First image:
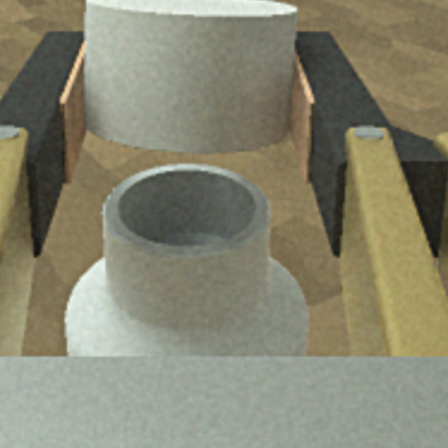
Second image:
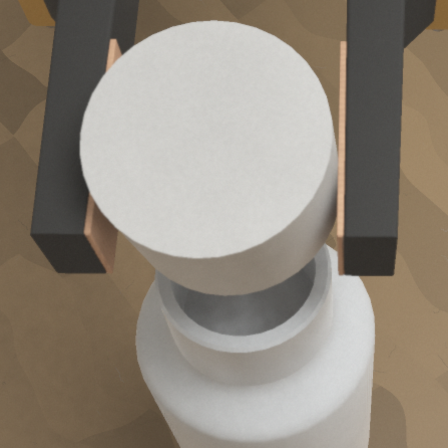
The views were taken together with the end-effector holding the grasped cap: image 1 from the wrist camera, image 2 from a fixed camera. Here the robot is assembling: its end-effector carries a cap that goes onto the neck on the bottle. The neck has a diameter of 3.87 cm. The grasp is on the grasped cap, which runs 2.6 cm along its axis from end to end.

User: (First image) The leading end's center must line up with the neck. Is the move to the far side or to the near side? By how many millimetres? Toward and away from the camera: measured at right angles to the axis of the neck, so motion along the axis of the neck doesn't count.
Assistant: far side, 5.3 mm

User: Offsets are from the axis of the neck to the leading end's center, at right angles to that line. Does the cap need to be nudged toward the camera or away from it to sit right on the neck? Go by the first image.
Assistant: Away from it

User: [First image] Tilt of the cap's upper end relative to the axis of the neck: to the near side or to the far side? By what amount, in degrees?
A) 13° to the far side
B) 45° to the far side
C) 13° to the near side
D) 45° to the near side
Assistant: A

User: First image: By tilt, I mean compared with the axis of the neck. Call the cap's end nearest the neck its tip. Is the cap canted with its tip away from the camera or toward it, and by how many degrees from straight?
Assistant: Tip toward the camera, 13°

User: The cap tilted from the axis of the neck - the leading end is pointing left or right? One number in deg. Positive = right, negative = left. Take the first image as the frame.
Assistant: -3

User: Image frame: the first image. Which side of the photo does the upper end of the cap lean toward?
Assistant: The right.

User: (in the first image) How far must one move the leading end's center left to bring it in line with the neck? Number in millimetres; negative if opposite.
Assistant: 0.0

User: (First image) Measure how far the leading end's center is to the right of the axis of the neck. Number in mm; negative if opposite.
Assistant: 0.0
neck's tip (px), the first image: [186, 205]
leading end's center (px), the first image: [186, 125]
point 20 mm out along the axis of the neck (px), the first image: [186, 127]
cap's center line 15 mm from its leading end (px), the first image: [189, 55]
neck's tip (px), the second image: [243, 270]
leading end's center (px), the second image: [232, 189]
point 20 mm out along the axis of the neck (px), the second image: [232, 221]
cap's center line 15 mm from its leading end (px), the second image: [217, 160]
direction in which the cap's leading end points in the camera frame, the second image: [0.04, 0.22, 0.97]
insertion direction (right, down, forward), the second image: [-0.01, 0.44, 0.90]
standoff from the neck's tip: 23.3 mm
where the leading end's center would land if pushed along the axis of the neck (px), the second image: [244, 249]
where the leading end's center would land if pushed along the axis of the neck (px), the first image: [186, 218]

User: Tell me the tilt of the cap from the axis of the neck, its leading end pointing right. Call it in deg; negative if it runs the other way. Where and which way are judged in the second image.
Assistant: 6

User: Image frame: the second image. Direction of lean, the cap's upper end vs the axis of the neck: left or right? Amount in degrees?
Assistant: left, 6°
